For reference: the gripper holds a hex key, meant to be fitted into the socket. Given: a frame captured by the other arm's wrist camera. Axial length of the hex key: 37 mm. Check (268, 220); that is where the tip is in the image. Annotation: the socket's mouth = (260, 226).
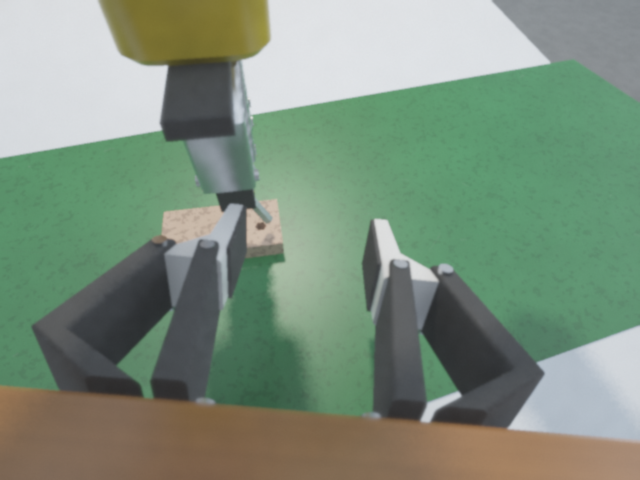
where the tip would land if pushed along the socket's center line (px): (270, 229)
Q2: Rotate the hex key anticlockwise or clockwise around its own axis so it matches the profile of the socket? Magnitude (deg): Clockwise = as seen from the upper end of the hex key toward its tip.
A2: Unclear from this view: probably between 19 deg clockwise and 11 deg anticlockwise. I'd look again from closer, or from another side.
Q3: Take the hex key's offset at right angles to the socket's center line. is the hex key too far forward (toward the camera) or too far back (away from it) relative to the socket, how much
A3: too far forward, 3.0 mm
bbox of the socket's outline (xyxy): [255, 222, 266, 230]
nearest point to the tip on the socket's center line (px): (259, 217)
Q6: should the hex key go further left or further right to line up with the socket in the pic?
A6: further left
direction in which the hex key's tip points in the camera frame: [0.40, 0.50, 0.77]
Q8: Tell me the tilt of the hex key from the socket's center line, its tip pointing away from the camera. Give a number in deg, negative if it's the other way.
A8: 0
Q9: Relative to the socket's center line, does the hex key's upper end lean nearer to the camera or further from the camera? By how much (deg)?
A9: 0 deg
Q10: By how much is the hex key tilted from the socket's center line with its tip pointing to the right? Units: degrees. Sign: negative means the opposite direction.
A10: 25
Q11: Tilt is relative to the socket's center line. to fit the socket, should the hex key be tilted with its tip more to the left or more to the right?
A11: left
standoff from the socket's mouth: 7.2 mm
